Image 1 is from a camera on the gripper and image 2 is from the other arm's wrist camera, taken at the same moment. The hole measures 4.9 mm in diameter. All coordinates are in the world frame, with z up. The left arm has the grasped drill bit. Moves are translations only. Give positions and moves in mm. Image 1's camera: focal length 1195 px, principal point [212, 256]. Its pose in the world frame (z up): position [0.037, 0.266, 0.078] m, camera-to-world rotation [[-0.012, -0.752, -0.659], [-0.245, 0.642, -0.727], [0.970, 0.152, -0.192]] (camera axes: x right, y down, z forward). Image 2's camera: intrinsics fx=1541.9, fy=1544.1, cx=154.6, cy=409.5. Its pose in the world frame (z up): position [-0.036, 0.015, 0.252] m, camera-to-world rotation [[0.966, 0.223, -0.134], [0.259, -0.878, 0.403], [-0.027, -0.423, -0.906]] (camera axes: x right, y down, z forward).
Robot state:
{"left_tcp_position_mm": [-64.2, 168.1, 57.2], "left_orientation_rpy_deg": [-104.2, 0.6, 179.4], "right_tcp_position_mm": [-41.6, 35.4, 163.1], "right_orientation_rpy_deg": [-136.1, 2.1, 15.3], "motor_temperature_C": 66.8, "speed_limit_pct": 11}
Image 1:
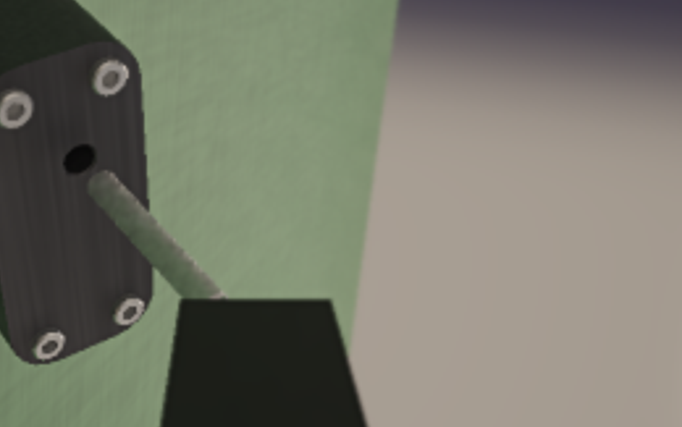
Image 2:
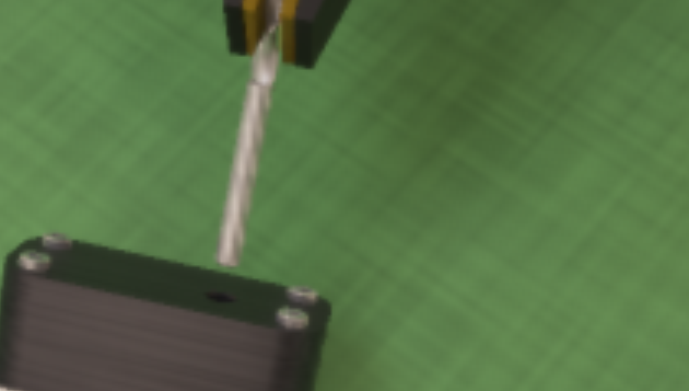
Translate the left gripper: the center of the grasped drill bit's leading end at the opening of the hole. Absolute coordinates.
[-64.1, 164.0, 52.9]
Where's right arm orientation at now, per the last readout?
[-136.1, 2.1, 15.3]
